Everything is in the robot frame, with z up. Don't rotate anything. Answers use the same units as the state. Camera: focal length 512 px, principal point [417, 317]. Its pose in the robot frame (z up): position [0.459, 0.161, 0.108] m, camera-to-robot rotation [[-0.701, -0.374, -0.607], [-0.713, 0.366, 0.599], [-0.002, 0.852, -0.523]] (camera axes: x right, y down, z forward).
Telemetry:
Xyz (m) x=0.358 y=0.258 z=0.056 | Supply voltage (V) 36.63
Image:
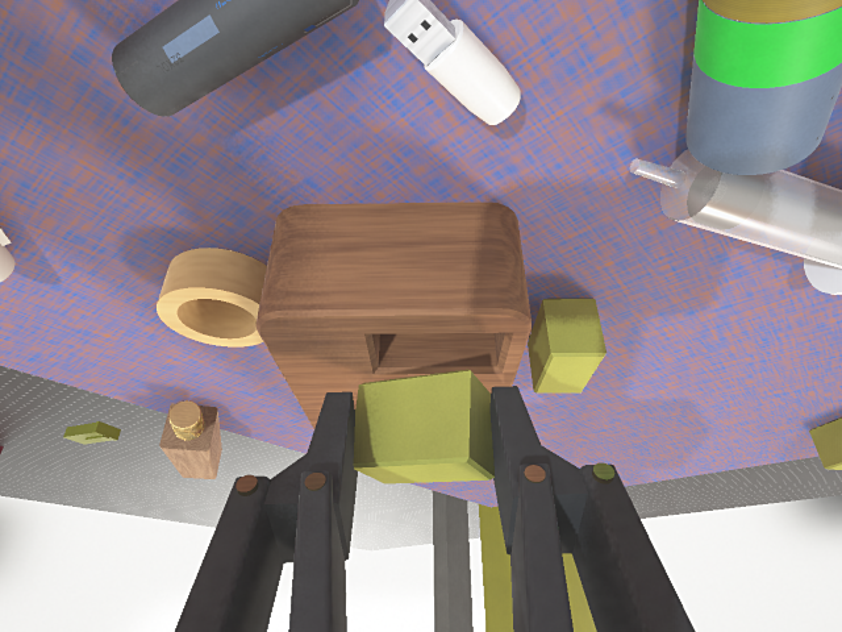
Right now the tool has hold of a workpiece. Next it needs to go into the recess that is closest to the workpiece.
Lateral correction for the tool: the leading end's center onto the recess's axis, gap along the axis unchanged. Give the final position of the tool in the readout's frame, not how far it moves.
x=0.358 y=0.253 z=0.056
